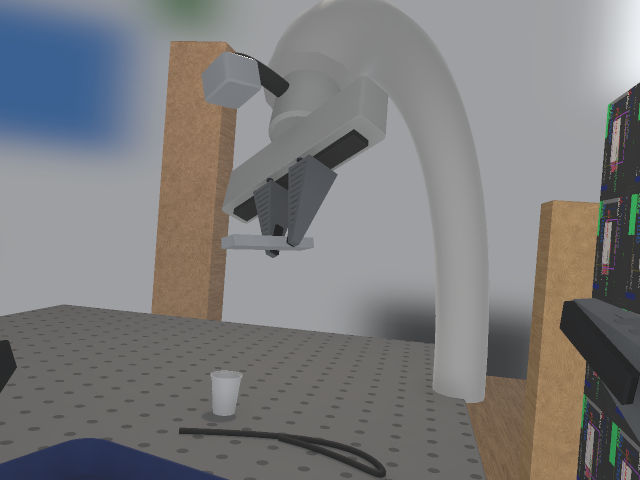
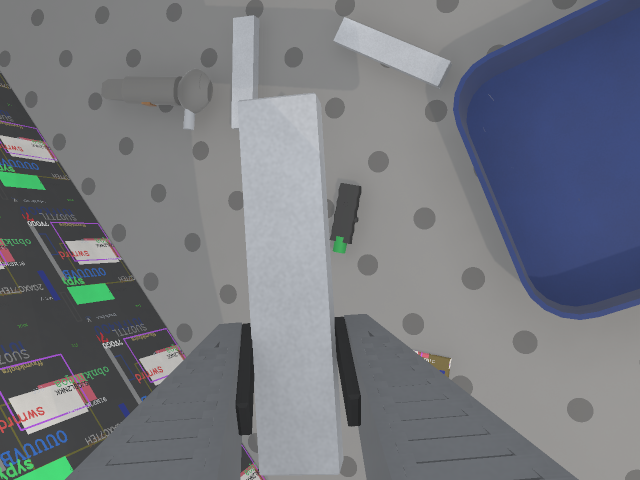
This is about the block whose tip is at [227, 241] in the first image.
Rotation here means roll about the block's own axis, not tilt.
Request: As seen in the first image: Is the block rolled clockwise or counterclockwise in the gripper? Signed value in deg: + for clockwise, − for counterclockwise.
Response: 11
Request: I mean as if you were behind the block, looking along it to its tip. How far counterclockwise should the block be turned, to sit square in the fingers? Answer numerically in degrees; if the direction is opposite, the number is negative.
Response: -11
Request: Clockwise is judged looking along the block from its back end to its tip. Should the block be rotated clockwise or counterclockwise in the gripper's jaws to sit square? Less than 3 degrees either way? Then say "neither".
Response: clockwise
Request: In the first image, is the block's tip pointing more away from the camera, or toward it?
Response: toward
